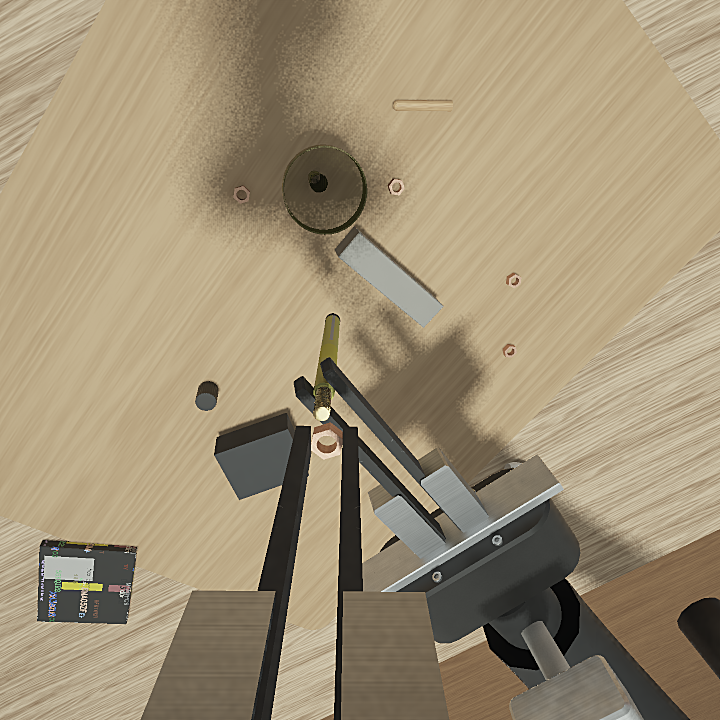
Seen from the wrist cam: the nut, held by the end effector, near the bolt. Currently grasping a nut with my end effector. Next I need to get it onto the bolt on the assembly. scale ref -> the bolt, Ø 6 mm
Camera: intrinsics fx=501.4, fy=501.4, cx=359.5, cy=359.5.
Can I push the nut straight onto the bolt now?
Not yet. Shift the nut 3 mm to the left and 2 mm toward the viewer. Then guide it straight on.
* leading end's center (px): [327, 436]
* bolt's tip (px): [321, 414]
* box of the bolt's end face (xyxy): [313, 406, 329, 421]
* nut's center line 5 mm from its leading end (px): [326, 444]
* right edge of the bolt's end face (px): [329, 414]
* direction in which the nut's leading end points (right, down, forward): [-0.02, -0.35, 0.94]
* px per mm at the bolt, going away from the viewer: 2.6
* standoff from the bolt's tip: 11 mm
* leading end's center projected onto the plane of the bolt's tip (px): [328, 420]
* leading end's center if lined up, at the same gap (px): [319, 429]
